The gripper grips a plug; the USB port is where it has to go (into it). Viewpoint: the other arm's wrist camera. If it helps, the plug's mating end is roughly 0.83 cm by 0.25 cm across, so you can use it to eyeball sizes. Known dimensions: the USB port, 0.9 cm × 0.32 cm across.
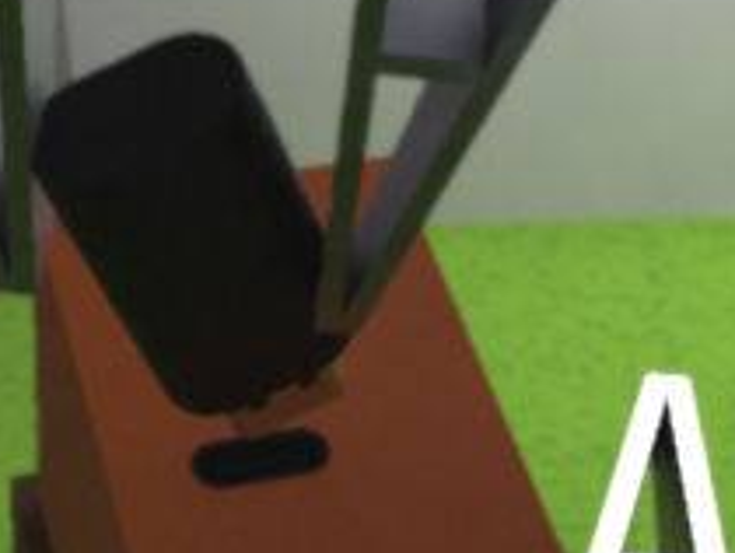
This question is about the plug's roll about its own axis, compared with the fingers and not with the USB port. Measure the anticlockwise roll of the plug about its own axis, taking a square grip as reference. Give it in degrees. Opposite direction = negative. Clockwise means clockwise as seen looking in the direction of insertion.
26
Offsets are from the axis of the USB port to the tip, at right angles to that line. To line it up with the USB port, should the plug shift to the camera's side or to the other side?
the camera's side
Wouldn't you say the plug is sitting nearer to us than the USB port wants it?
No
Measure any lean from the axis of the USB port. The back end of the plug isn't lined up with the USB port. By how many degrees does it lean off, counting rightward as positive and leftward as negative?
-21°
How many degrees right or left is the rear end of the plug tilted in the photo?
21° left.
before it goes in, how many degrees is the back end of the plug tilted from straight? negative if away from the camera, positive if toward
+7°
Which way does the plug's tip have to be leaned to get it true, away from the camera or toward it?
Toward
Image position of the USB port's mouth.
[260, 458]
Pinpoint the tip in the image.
[291, 406]
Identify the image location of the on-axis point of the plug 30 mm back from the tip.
[139, 120]
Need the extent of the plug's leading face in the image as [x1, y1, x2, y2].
[236, 372, 347, 440]
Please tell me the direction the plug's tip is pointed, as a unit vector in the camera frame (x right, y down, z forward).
[0.26, 0.55, 0.80]
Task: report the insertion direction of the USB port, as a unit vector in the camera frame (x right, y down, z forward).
[-0.10, 0.64, 0.76]
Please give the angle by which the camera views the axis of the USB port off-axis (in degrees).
39 degrees
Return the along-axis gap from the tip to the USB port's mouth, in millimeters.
4.9 mm
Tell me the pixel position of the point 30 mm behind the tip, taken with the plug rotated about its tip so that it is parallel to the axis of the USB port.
[332, 72]
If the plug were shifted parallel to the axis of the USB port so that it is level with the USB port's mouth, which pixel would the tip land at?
[286, 451]
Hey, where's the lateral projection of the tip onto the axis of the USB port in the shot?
[265, 412]
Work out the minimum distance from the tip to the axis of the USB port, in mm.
1.9 mm
